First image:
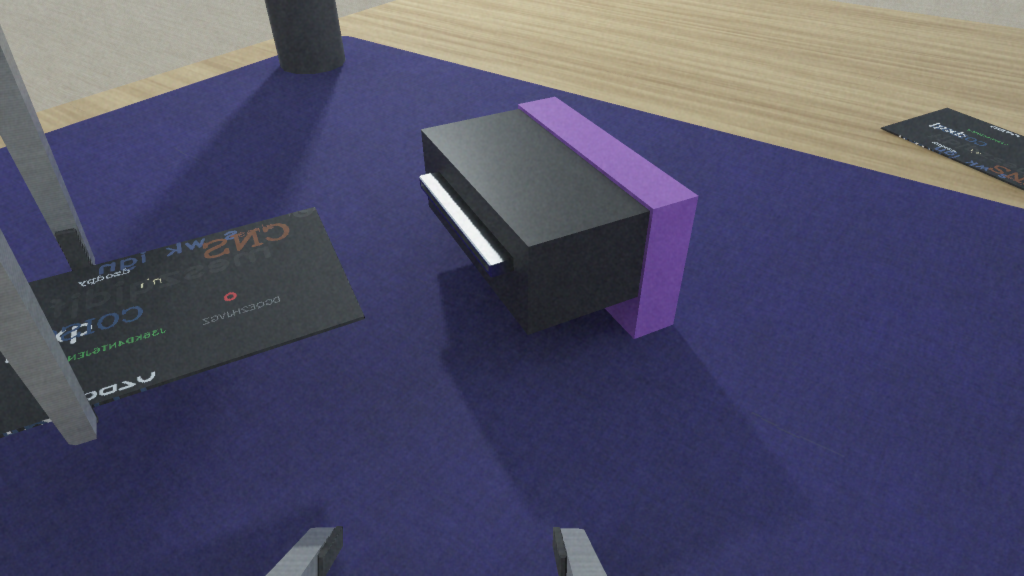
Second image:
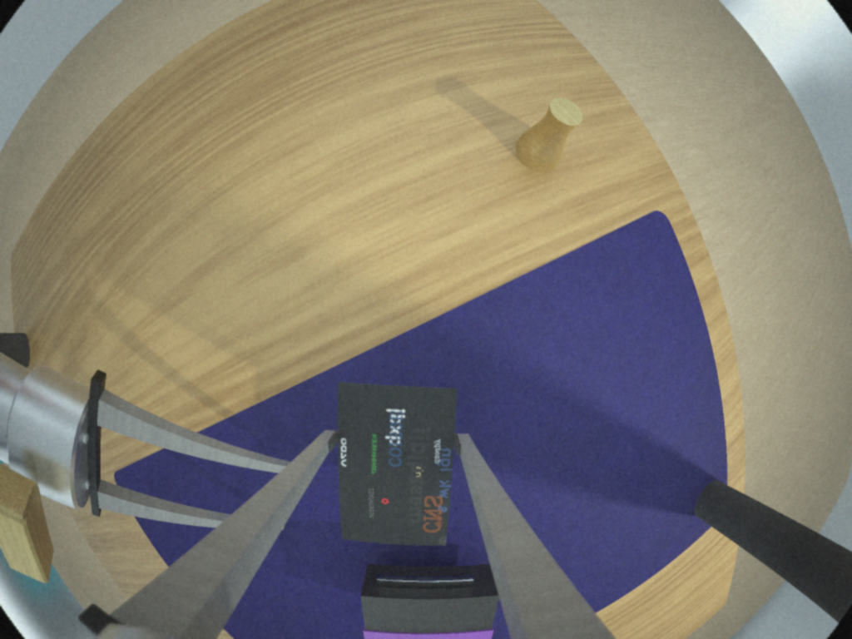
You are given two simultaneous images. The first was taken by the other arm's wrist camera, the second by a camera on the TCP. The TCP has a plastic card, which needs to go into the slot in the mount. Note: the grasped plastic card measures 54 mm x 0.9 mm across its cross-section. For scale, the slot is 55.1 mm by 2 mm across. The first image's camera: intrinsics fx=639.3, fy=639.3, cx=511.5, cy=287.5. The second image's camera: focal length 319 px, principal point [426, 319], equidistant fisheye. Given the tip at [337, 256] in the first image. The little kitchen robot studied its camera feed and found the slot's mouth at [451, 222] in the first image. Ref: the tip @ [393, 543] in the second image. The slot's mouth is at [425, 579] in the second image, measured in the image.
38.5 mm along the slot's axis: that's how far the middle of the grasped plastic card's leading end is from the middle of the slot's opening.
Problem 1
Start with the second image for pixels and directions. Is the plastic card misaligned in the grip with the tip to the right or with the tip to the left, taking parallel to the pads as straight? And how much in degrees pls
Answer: left, 2°
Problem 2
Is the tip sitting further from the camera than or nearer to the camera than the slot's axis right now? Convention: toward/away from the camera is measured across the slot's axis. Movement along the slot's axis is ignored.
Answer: nearer
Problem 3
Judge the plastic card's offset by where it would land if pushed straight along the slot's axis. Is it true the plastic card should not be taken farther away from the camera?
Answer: No
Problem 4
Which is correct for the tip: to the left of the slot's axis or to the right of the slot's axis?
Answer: left
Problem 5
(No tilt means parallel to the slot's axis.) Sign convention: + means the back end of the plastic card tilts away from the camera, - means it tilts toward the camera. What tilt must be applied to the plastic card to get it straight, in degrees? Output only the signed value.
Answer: -2
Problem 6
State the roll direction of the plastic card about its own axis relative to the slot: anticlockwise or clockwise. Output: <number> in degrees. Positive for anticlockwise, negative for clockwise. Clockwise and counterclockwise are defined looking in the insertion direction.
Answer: 0
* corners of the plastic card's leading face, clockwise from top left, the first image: [316, 208], [363, 312], [363, 315], [316, 211]
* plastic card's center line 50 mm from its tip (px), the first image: [129, 317]
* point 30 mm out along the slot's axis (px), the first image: [357, 247]
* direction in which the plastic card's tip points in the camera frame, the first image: [0.90, -0.30, 0.31]
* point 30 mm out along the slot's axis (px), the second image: [426, 544]
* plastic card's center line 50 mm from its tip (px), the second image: [394, 460]
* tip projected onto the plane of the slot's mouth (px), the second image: [394, 590]
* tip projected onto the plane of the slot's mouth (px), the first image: [472, 220]
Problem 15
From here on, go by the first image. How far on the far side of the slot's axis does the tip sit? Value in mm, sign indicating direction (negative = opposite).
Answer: -20.6
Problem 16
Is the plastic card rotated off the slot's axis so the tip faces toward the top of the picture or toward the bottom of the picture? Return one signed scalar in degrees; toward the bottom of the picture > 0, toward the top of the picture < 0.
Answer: -1
